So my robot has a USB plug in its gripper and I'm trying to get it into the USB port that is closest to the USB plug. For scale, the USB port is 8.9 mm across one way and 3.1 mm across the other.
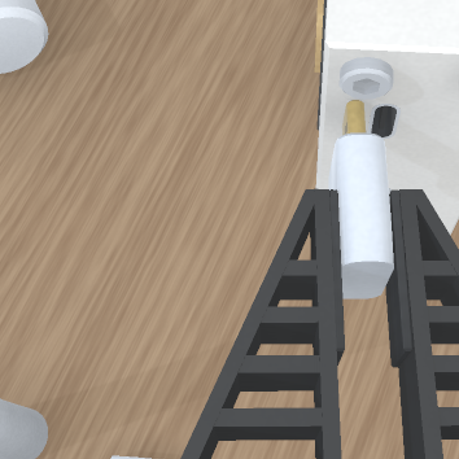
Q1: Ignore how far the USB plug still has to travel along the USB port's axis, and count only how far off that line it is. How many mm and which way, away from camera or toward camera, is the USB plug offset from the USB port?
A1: 2.3 mm toward the camera.
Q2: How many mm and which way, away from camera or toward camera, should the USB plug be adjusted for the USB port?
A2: 2.3 mm away from the camera.
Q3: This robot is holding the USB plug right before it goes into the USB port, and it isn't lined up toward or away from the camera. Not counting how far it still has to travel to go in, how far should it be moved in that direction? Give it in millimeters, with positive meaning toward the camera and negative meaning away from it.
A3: -2.3 mm
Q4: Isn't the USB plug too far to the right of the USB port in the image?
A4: No
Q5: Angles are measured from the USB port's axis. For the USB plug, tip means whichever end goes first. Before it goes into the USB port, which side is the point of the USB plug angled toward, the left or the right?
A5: It's angled toward the left.
